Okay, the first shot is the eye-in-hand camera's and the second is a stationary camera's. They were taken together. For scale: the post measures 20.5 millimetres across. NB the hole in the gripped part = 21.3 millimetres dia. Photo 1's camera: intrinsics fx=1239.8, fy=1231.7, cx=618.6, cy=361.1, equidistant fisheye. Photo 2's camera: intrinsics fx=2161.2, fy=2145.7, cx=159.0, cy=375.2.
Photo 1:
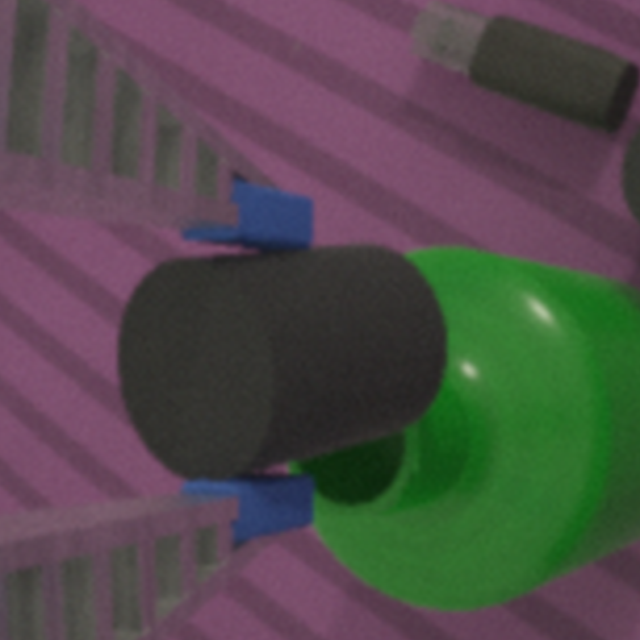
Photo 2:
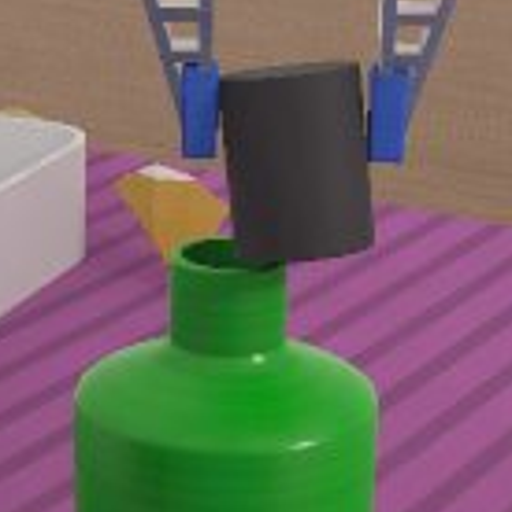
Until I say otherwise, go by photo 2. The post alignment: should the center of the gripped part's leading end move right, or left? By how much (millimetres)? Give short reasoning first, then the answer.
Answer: Leading end at [305, 250], post at [229, 253]
Gap along the axis ≈ 2.5 mm
Pushed straight on, it lands at [304, 264]
Its miss has a component of 75.5 px right
Scale that way ≈ 5.85 px/mm
Offset = 75.5 / 5.85 = 12.9 mm
Answer: left, 12.9 mm
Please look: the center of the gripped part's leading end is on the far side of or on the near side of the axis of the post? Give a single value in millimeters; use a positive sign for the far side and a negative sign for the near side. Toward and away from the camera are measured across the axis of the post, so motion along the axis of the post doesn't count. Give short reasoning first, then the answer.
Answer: Photo 2: leading end at [305, 250], post at [229, 253]
Photo 1: leading end at [370, 339], post at [347, 440]
Let g be the gap along the axis, d the offset away from photo 2's camera, and s the offset to the right in photo 2
s ≈ 12.9 mm
In photo 2 it looks 0.8 mm out along the axis: 0.95 g + 0.32 d - 0.01 s = 0.8
In photo 1 it looks -4.2 mm out along the axis: 0.51 g + 0.85 d - 0.12 s = -4.2
Solving: g = 2.5 mm, d = -4.6 mm
Answer: -4.6
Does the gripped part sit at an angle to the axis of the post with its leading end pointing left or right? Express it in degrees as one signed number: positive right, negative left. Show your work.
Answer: Leading end at [305, 250]
30 mm back along its center line: [288, 74]
If it were straight, that would be at [311, 78]
The difference has a component of 22.9 px left
At about 6.05 px/mm, that's 22.9 / 6.05 = 3.8 mm
Its rear end leans asin(3.8 / 30) = 7° that way, so its leading end points right
Answer: 7
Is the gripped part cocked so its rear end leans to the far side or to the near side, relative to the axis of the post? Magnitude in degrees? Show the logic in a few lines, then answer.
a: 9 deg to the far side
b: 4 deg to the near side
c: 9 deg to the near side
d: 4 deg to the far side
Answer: If it were straight, the gripped part would be seen about 72° from end-on
It's seen about 81° from end-on
Its rear end leans 81 - 72 = 9° to the far side, so its leading end points to the near side
Answer: a
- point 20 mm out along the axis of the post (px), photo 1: [259, 450]
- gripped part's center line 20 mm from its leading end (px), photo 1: [259, 359]
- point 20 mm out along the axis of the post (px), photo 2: [232, 142]
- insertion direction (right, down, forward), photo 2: [-0.01, 0.93, 0.37]
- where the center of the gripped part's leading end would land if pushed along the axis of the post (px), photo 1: [379, 339]
